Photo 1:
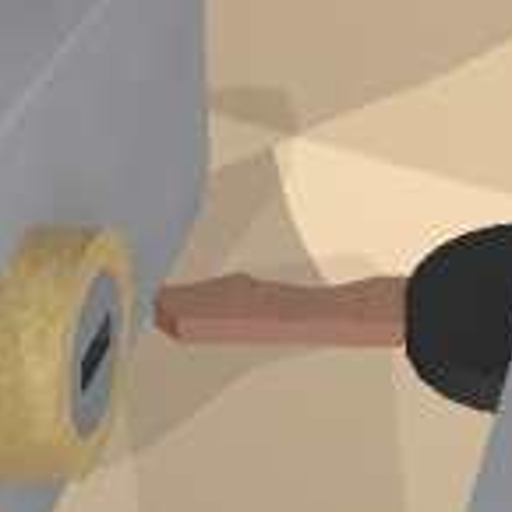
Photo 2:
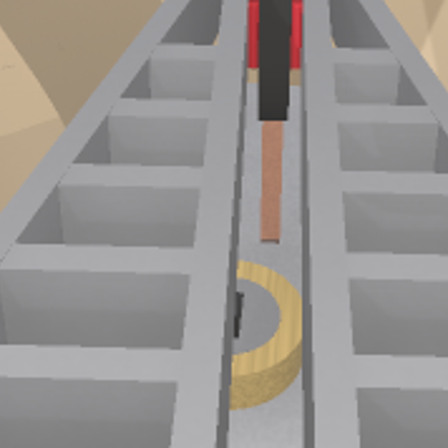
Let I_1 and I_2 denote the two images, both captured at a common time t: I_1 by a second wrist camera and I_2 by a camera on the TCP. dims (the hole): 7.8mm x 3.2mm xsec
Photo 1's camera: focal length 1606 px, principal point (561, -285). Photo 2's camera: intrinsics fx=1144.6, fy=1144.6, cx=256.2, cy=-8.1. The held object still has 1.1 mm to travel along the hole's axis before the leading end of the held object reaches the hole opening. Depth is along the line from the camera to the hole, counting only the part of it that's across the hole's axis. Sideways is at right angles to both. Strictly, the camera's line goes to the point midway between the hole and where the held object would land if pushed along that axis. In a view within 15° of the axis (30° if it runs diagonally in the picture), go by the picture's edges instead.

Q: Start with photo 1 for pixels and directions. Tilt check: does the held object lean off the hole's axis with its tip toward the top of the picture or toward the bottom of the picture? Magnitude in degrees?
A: down, 1°
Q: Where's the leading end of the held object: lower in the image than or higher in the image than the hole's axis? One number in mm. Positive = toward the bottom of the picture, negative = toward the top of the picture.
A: -4
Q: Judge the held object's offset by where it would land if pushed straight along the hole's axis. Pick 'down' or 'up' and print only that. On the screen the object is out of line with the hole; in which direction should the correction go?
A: down
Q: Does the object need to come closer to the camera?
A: Yes.
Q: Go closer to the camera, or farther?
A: Closer.
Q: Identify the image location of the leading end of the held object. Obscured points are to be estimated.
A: (156, 305)
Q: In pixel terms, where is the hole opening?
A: (96, 351)
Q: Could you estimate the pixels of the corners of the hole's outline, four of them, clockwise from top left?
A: (110, 307), (111, 340), (81, 398), (79, 363)
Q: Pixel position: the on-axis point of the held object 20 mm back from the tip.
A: (374, 309)
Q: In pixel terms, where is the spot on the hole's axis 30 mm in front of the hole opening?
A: (458, 364)
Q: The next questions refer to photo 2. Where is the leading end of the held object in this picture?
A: (270, 237)
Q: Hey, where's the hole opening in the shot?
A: (228, 314)
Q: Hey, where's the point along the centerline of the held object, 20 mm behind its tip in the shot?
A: (272, 118)
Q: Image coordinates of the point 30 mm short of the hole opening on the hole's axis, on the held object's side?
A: (232, 123)
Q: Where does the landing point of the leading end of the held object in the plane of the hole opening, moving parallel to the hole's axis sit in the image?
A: (269, 243)
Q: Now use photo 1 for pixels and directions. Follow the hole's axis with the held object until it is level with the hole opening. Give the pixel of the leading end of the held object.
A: (145, 305)
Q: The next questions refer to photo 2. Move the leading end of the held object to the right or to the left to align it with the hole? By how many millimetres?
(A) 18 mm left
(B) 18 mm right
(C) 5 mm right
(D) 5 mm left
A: D
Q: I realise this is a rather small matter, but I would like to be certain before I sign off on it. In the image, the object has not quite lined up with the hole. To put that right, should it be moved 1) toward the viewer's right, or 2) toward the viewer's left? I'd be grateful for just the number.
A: 2
